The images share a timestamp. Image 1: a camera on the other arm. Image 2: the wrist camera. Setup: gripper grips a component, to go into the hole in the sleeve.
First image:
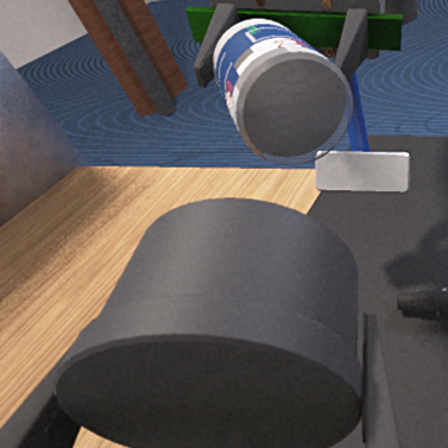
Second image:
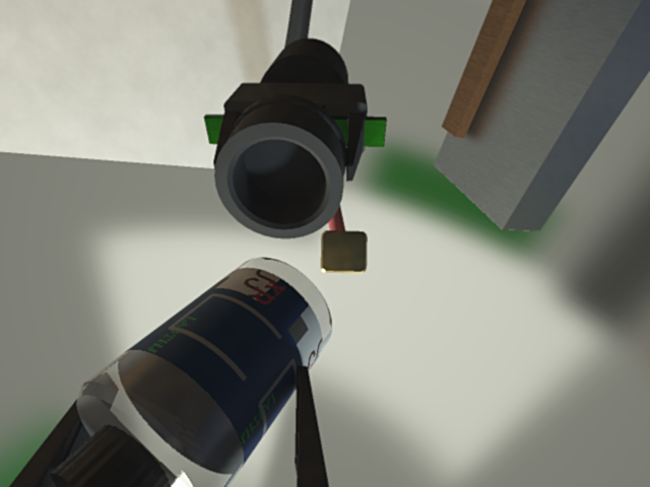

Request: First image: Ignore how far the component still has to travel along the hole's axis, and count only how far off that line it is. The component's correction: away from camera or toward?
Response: Away from the camera.

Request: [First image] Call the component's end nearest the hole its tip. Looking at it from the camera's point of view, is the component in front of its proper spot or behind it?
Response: front

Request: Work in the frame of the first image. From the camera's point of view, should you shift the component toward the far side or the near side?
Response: The far side

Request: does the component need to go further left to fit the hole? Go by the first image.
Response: yes

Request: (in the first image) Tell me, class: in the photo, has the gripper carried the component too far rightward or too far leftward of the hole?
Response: It has carried it too far rightward.

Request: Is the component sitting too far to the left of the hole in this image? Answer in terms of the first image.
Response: No

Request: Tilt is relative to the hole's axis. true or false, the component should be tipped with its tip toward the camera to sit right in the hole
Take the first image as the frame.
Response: false

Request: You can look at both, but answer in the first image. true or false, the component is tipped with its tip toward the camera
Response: true

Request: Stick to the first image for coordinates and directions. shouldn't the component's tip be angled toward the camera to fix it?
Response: no

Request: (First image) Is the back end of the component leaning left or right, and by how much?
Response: Left, 20°
